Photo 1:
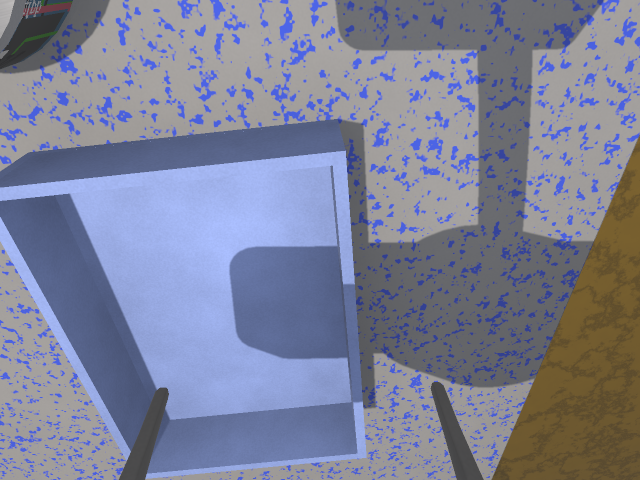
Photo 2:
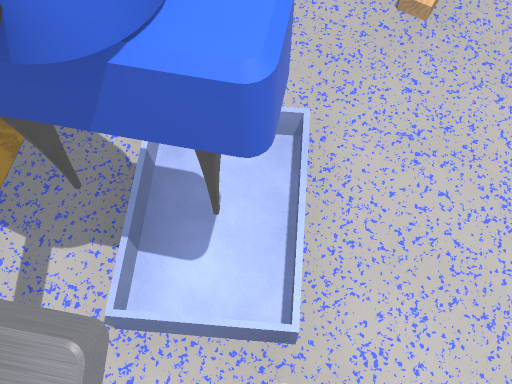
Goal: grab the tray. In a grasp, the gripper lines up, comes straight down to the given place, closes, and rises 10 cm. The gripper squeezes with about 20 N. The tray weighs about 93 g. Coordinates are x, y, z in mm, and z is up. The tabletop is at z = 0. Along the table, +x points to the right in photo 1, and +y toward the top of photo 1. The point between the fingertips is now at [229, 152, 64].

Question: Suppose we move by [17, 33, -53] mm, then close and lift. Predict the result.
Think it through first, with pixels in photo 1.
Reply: Open fingertips: [239, 200] and [452, 199]
Their height above the table: 11 mm
Way in: clear.
The fingers overlap it by 20 mm from their tips.
Width at the pads: 3 mm
Once gripped, the pads press on it about 5° from head-on.
Weight: about 93 g
Center of mass: [224, 317], 71 mm horizontally from the middle of where it's gripped
The pads can hold that.
Answer: It's held firmly, and lifts cleanly.

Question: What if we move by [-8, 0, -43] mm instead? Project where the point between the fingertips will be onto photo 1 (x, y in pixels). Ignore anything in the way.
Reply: [278, 293]

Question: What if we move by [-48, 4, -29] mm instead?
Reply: [155, 315]
